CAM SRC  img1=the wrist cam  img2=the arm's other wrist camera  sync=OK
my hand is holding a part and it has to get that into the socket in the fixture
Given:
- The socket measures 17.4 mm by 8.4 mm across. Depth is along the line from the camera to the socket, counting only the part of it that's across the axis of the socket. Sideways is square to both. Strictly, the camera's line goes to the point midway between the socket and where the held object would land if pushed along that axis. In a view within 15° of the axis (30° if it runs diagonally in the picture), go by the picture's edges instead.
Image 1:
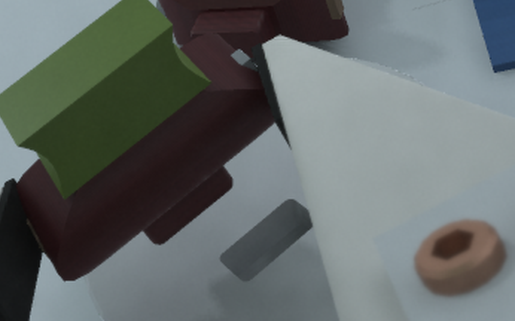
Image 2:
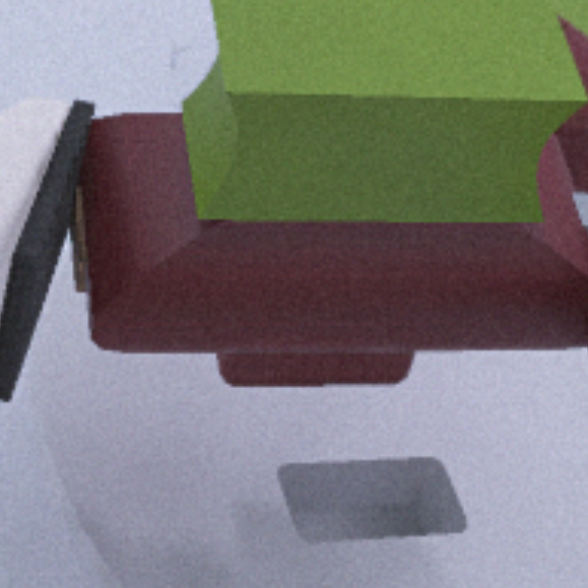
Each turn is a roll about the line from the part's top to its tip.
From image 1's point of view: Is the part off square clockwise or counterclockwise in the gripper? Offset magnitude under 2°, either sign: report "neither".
Counterclockwise

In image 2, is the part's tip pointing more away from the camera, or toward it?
Away
